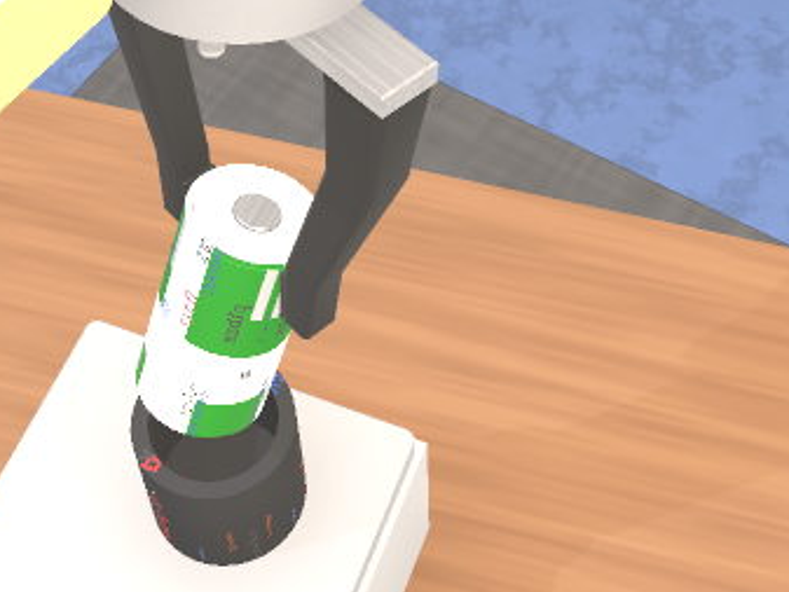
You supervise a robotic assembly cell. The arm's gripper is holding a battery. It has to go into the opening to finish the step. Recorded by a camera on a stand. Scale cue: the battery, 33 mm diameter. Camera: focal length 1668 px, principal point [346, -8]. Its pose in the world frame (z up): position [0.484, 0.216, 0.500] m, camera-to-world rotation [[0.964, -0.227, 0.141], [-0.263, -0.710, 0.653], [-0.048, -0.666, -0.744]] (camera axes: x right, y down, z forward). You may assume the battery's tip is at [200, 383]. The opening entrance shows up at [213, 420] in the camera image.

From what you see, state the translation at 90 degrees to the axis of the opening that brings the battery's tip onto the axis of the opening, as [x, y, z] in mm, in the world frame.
[1.0, 0.4, 0.0]

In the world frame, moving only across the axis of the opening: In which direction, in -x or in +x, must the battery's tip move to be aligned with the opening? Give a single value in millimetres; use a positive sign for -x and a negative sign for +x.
-1.0

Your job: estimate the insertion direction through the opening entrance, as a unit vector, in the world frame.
[0.00, 0.00, -1.00]

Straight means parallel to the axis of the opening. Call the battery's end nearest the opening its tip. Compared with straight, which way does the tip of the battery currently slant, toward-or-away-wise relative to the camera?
Toward the camera

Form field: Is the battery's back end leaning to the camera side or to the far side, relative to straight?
The back end leans 6° to the far side.

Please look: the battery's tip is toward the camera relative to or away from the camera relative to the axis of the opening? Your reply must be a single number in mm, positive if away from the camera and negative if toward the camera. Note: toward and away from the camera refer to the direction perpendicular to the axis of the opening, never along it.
-0.5

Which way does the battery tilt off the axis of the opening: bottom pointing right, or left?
Left

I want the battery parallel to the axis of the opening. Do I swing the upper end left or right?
Left

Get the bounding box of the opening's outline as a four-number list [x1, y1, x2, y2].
[148, 361, 278, 481]

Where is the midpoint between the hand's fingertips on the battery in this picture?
[247, 260]

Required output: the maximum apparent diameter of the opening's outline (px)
132 px

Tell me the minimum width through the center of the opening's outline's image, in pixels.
117 px

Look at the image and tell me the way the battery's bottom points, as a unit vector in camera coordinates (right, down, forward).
[-0.26, 0.77, 0.59]

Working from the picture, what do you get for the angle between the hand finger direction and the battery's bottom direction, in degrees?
14°

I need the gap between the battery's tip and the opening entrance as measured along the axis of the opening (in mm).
20.7 mm

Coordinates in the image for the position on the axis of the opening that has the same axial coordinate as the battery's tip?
[204, 380]

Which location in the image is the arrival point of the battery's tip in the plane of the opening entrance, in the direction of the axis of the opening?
[209, 422]
